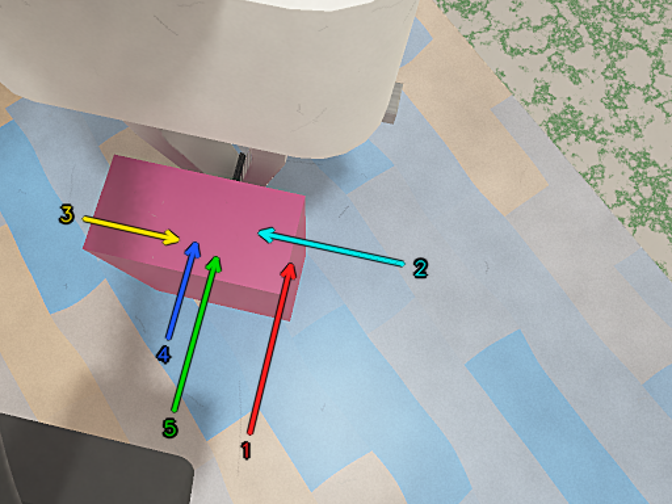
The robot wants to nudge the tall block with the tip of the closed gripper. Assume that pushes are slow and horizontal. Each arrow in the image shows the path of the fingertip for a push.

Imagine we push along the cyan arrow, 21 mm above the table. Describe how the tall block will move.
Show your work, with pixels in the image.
The push goes from (402, 263) to (260, 233).
In the image, it goes mostly left.
The center of mass is at (217, 252). Projected to the push's height, it's at (224, 262).
The push's line passes above the center of mass.
Pushing left, above the center of mass, turns it counterclockwise.
Answer: It slides, and turns counterclockwise by about 15° (seen from above).
